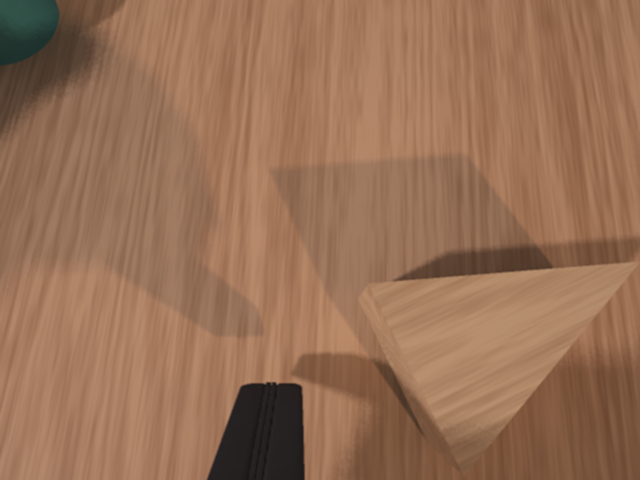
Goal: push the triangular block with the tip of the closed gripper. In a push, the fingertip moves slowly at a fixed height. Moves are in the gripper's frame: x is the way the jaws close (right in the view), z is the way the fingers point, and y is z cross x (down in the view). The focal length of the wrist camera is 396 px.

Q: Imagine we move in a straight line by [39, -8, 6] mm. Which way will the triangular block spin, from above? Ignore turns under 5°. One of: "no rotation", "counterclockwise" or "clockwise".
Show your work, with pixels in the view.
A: The push goes from [272, 390] to [414, 350].
In the view, it goes mostly right.
The center of mass is at [468, 336].
The push's line passes through the center of mass.
Pushing right, through the center of mass, slides it with almost no turn.
Answer: no rotation

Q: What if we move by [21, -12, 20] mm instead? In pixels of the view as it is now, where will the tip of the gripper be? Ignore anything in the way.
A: [345, 313]
